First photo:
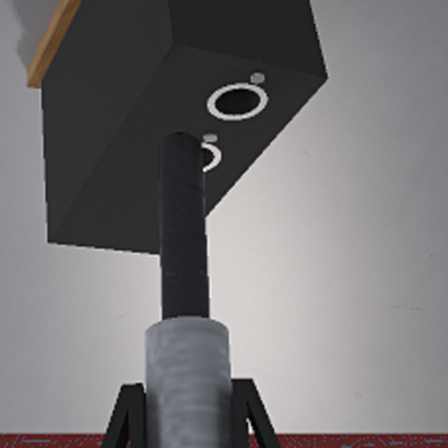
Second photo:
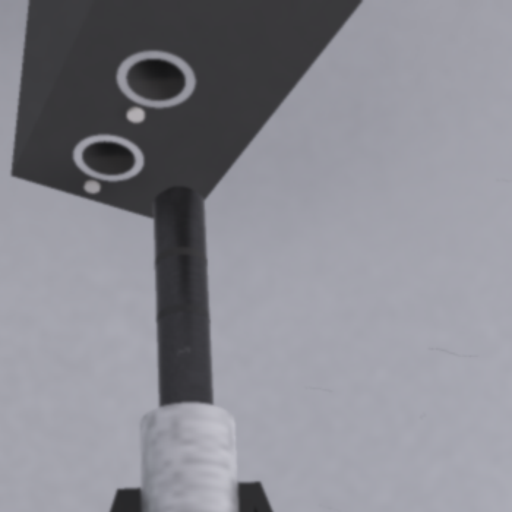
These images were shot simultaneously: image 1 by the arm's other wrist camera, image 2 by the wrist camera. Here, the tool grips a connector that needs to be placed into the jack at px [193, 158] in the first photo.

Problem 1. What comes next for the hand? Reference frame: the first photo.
Tilt the connector's tail end 4 degrees right, pivoting on its tip. Move the connector 1.7 mm right and 13.4 mm farther from the camera. Then slide it straight in.
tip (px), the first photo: (179, 141)
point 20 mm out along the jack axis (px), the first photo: (208, 269)
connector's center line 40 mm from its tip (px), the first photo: (189, 407)
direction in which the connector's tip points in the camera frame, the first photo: [-0.04, -0.96, 0.29]
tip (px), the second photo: (178, 197)
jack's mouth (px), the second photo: (156, 79)
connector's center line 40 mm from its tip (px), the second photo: (190, 505)
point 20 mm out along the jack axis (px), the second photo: (147, 235)
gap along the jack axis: 5.7 mm
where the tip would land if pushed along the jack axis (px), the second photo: (180, 157)
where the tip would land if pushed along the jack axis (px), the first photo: (175, 109)
